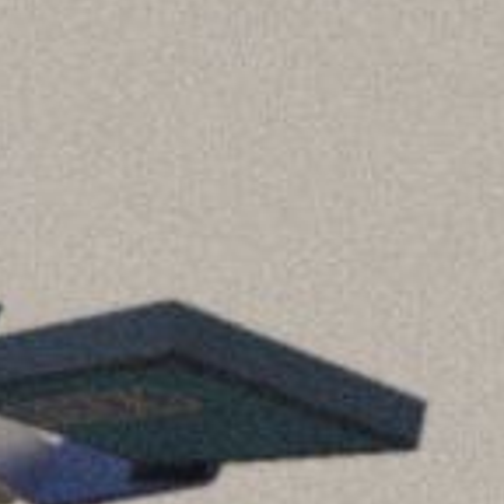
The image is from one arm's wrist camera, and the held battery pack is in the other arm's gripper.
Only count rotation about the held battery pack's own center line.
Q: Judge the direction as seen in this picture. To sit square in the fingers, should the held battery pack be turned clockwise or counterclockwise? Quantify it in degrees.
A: Clockwise, 12°
